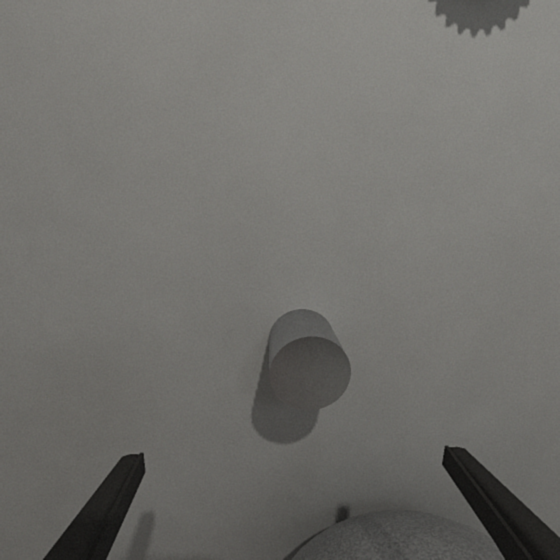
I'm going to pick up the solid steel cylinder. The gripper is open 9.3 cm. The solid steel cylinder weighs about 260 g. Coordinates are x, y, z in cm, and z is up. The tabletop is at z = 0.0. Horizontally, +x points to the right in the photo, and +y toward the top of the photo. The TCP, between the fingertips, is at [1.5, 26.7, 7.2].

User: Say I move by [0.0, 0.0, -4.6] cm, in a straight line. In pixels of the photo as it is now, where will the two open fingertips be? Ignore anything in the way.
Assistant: [183, 378] and [387, 376]

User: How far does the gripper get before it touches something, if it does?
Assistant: All the way
